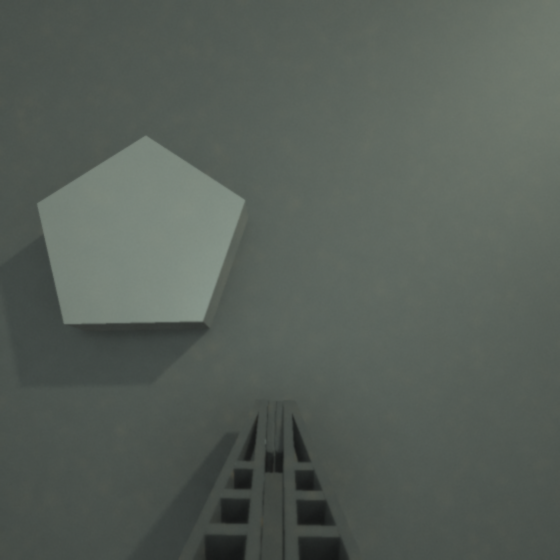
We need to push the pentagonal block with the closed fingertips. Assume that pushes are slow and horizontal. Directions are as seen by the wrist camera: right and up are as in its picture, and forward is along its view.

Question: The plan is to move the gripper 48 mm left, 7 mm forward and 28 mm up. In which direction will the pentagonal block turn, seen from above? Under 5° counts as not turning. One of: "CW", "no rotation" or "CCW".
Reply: CW

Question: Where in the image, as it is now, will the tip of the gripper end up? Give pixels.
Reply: [111, 308]

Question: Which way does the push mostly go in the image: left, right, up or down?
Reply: left

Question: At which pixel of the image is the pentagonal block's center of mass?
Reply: [146, 241]

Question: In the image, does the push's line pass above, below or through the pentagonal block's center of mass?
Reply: Below it

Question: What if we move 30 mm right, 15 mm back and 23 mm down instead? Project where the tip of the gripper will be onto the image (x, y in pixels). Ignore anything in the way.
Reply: [399, 524]
